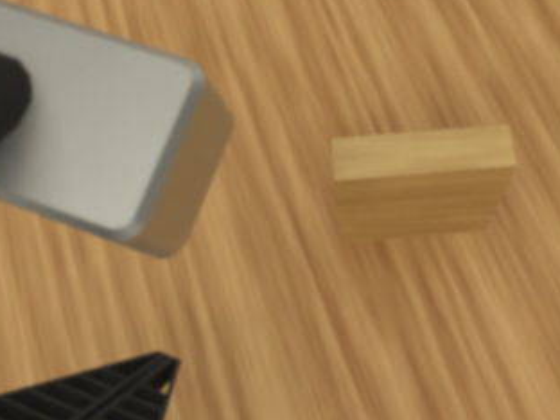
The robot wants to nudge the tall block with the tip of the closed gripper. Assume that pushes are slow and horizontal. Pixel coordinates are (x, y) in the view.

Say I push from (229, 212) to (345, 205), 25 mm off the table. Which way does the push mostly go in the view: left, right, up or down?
right

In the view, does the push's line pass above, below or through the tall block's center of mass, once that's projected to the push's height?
Through it

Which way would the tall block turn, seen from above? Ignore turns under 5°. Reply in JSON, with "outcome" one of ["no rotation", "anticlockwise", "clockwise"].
{"outcome": "no rotation"}
